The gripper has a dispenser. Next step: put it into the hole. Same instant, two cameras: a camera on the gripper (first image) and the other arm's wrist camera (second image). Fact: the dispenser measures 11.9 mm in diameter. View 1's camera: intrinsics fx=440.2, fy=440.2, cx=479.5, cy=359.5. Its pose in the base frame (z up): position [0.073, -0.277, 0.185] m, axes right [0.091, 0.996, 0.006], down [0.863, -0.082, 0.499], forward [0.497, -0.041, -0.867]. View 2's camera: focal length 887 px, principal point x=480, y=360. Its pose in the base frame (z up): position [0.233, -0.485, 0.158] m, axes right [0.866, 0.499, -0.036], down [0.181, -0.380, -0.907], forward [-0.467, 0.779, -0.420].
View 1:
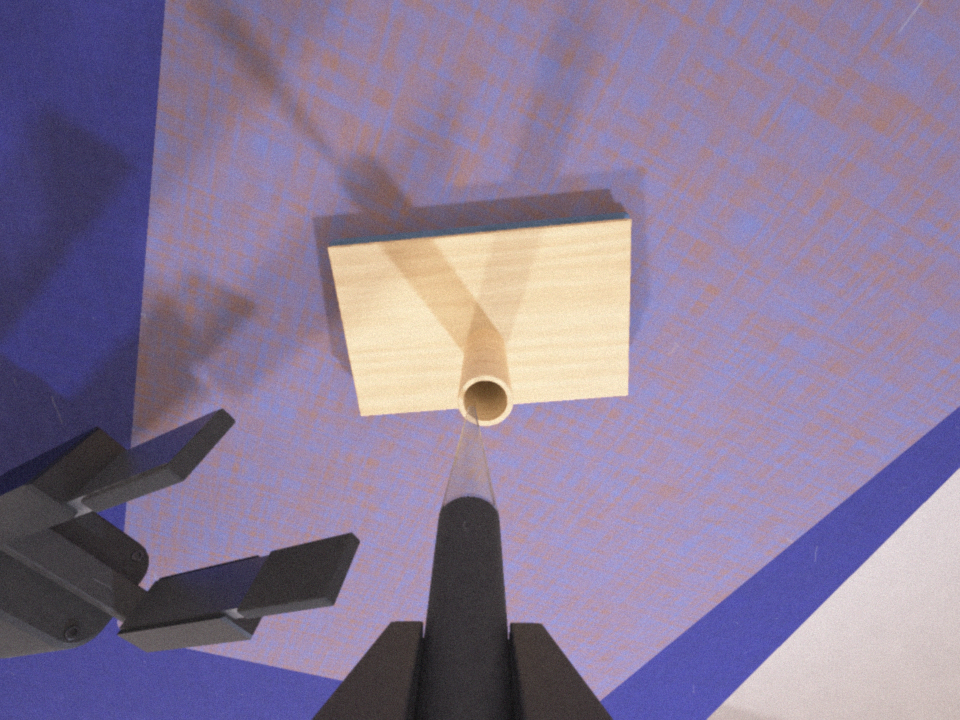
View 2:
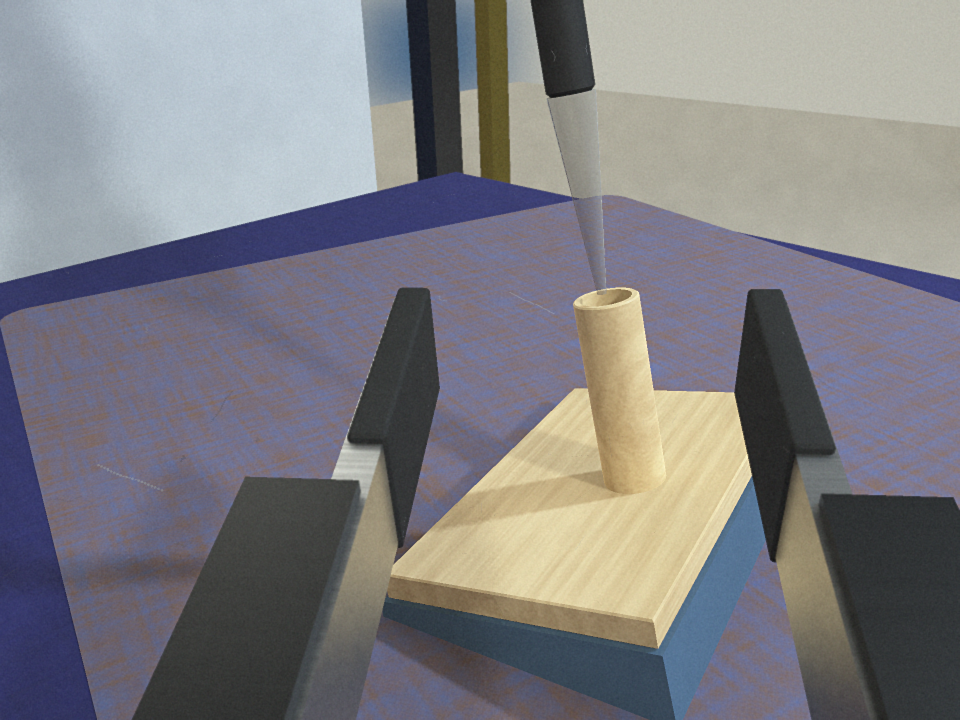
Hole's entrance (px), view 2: x=605, y=297
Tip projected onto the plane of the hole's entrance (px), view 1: x=471, y=405
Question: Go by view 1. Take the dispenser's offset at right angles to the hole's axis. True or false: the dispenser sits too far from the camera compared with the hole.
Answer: True
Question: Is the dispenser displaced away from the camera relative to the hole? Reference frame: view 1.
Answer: Yes
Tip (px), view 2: x=601, y=293
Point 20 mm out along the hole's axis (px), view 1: x=485, y=432
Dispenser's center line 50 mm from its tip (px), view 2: x=571, y=93
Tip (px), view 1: x=471, y=409
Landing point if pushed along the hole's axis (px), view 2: x=603, y=302
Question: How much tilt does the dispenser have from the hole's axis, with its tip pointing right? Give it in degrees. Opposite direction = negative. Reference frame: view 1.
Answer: -1
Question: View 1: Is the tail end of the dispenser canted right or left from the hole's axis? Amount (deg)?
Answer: Right, 1°
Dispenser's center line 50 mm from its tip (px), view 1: x=469, y=519
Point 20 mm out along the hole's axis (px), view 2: x=593, y=222
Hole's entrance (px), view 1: x=485, y=401
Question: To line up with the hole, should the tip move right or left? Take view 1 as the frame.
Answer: Right
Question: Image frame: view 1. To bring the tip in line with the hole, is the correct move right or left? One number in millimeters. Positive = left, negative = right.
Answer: -4.1
